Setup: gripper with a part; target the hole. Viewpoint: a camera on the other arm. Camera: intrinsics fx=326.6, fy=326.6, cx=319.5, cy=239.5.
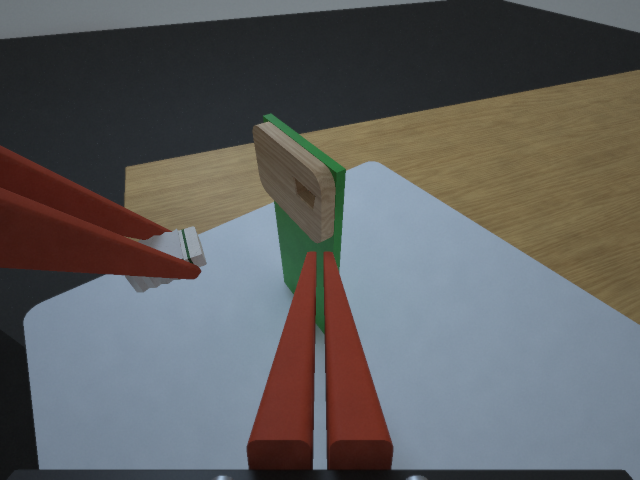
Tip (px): (201, 246)
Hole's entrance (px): (303, 194)
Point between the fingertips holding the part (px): (186, 255)
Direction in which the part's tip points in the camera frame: [0.91, -0.32, 0.26]
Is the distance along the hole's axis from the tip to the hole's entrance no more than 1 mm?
No
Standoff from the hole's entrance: 65 mm
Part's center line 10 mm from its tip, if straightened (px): (181, 254)
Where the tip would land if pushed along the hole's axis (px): (309, 200)
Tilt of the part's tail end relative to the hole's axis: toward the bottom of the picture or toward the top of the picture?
Up
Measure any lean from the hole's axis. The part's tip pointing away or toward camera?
toward
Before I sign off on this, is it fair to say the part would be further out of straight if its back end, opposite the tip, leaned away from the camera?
Yes
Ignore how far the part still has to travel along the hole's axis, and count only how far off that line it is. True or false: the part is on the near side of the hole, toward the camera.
True
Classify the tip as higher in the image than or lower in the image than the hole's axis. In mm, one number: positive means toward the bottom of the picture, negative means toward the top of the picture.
4
